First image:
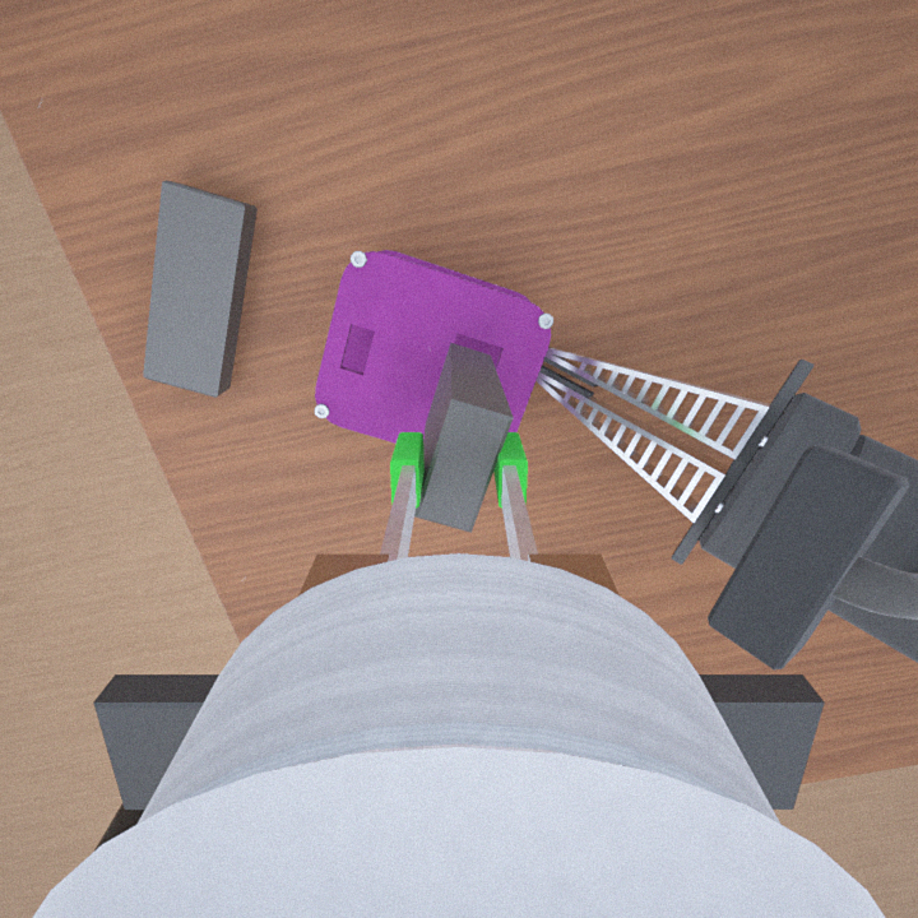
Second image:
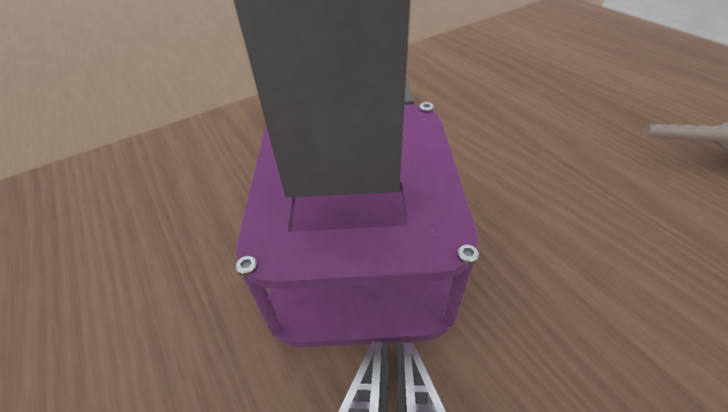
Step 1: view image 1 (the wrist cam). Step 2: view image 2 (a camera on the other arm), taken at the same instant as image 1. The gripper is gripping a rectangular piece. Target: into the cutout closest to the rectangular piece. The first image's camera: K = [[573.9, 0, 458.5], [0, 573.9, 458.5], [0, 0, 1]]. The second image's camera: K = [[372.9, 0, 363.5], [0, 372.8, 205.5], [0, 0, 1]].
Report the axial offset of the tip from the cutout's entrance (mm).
9.7 mm
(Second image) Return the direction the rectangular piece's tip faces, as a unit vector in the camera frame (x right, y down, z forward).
[0.03, 0.68, 0.73]
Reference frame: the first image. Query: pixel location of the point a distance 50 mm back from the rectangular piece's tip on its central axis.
[459, 422]
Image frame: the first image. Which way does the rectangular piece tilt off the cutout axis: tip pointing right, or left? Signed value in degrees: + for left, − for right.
0
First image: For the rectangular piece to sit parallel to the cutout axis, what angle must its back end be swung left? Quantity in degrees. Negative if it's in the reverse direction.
0
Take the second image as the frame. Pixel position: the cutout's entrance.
[348, 205]
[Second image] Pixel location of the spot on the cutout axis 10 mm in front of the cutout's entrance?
[346, 185]
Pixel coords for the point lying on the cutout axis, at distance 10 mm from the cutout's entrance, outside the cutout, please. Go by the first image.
[466, 389]
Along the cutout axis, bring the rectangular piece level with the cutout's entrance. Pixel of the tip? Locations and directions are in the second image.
[344, 198]
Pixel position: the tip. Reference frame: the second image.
[342, 178]
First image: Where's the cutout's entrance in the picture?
[466, 384]
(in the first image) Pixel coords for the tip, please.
[457, 389]
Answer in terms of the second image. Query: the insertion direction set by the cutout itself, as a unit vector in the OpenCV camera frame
[0.03, 0.68, 0.73]
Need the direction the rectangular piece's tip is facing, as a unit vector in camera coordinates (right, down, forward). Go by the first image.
[-0.02, -0.35, 0.93]
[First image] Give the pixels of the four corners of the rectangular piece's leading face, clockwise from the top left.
[452, 345], [487, 356], [462, 430], [428, 420]
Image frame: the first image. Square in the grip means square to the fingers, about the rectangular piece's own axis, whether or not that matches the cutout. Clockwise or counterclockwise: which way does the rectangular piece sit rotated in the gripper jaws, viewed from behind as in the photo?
Clockwise
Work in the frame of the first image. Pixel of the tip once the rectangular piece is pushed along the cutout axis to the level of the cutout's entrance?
[457, 384]
